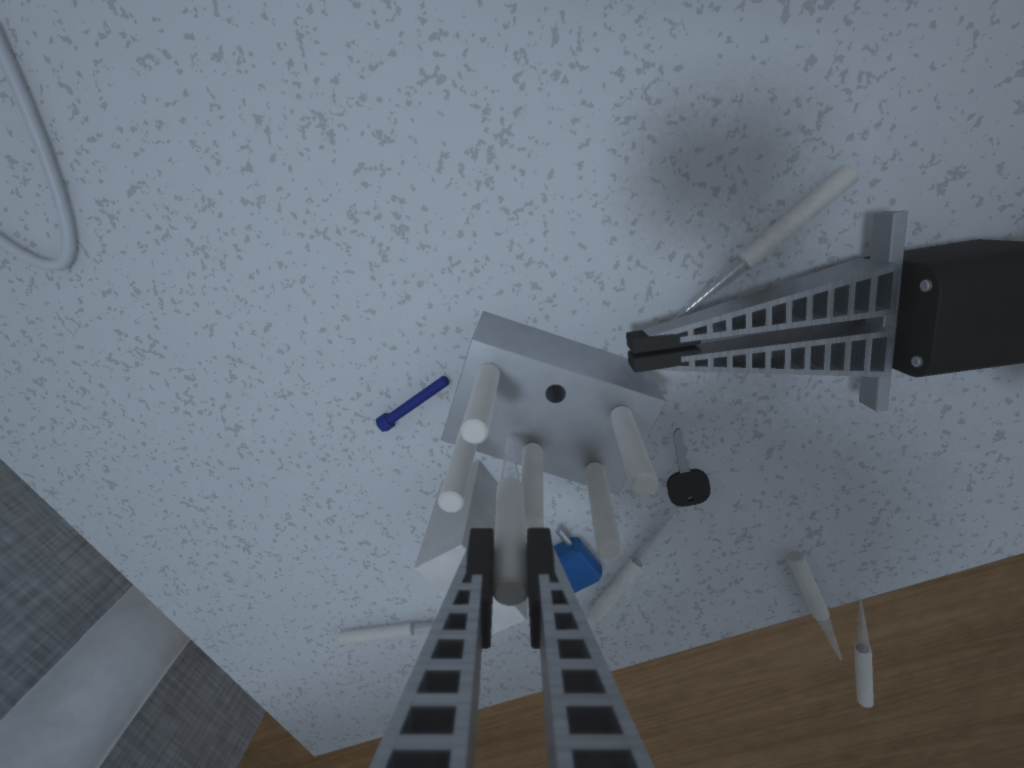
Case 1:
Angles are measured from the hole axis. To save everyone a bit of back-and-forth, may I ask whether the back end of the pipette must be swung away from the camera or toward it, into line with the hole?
Away
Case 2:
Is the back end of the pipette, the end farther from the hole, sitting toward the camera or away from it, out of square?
Toward the camera
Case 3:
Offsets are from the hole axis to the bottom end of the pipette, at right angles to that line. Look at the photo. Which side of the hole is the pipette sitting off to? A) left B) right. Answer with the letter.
A
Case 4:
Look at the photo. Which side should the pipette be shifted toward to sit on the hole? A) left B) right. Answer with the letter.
B
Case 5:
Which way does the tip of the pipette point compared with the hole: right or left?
Left
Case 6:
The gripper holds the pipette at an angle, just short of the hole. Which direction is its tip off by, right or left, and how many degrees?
Left, 3 degrees
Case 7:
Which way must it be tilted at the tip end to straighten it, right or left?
right
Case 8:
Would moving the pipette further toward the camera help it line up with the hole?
Yes
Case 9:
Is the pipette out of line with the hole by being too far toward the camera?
No
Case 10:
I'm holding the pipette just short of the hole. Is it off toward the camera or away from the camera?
It's off away from the camera.
